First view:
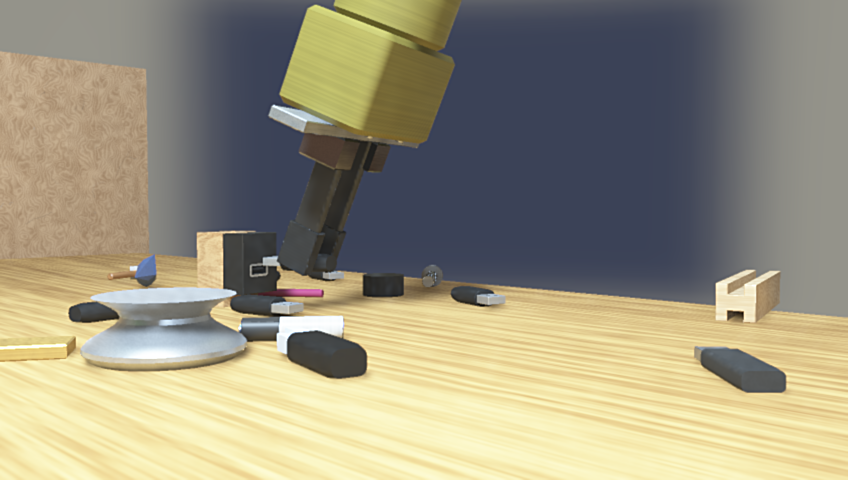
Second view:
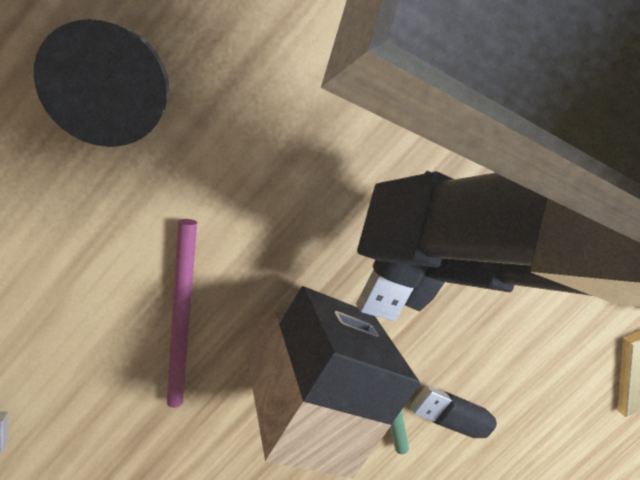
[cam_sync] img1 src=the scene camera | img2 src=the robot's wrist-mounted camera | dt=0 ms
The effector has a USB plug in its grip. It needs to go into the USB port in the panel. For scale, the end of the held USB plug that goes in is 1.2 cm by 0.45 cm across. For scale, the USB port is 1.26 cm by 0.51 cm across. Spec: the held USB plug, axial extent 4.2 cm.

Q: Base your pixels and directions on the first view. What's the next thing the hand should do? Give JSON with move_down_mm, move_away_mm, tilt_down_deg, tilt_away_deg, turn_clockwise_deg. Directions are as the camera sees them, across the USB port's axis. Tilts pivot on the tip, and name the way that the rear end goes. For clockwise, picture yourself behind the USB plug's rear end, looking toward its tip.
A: {"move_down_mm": 5.5, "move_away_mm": 0.1, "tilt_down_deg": 1, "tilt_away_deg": -6, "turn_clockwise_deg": 0}
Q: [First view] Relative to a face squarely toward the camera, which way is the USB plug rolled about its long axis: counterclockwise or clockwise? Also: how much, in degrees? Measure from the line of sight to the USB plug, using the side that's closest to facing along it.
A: Counterclockwise, 5°
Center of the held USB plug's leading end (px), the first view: [269, 260]
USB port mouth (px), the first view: [258, 269]
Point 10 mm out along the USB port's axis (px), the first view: [271, 270]
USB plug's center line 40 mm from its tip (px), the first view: [328, 263]
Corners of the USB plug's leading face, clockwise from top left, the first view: [262, 257], [275, 256], [275, 264], [262, 265]
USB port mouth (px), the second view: [356, 323]
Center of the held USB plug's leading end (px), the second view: [375, 313]
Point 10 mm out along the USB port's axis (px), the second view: [374, 297]
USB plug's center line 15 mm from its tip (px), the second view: [399, 268]
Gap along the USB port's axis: 7.5 mm
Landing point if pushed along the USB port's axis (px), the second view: [361, 333]
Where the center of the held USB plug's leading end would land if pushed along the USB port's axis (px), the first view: [259, 260]
